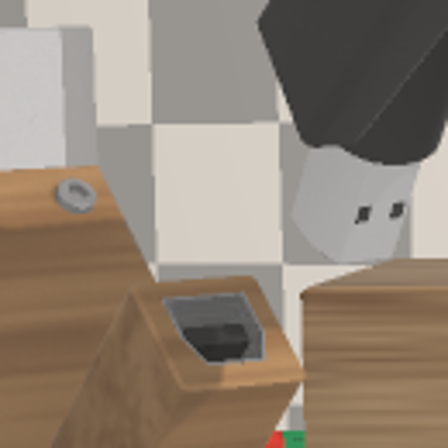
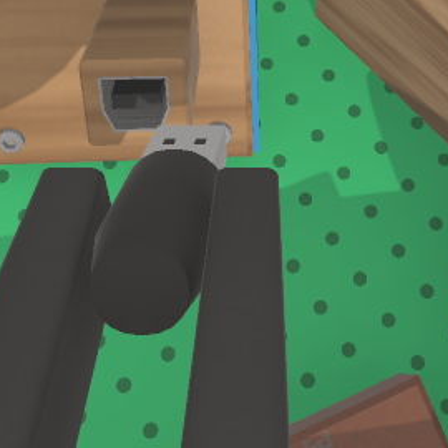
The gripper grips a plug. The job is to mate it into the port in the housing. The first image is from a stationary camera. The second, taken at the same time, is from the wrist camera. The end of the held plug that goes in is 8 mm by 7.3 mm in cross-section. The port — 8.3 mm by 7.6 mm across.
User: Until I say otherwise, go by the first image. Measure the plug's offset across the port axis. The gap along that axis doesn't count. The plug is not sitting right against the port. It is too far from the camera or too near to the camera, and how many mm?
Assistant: Too far from the camera, by 5.7 mm.
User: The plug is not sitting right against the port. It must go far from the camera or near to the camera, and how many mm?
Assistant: Near to the camera, by 5.7 mm.
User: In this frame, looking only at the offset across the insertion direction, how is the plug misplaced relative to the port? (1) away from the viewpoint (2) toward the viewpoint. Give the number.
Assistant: 1
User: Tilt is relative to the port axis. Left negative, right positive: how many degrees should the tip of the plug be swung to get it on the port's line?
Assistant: -10.6°
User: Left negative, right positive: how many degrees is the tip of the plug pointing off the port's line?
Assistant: 10.6°
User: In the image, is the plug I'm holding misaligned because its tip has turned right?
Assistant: Yes
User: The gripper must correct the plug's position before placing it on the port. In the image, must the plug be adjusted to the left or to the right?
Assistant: To the left
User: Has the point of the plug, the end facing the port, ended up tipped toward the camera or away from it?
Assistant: Toward the camera
